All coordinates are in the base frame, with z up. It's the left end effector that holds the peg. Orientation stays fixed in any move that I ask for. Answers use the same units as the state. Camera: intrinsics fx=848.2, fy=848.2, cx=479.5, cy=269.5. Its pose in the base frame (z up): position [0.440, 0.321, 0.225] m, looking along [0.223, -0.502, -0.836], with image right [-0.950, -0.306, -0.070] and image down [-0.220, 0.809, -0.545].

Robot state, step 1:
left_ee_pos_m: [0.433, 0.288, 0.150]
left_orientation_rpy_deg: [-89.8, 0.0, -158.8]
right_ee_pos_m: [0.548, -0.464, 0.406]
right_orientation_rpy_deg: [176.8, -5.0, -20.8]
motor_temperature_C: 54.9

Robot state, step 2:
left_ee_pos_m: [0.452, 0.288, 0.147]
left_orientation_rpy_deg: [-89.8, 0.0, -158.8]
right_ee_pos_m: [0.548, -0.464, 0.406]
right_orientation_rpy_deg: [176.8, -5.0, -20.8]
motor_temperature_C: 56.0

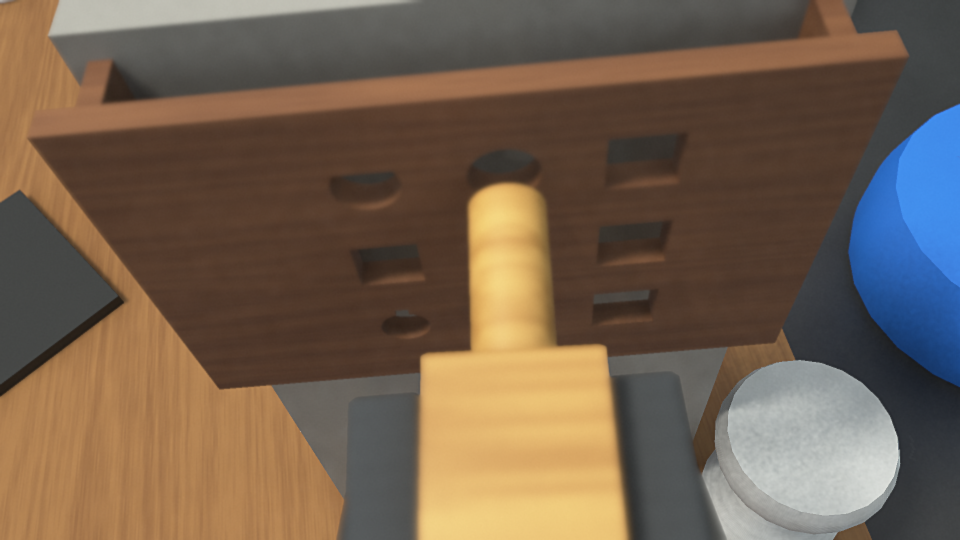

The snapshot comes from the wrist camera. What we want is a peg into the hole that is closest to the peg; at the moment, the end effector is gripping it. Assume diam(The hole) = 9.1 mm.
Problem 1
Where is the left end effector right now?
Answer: [0.452, 0.288, 0.147]

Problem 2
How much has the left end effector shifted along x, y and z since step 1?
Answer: [0.019, 0.000, -0.003]
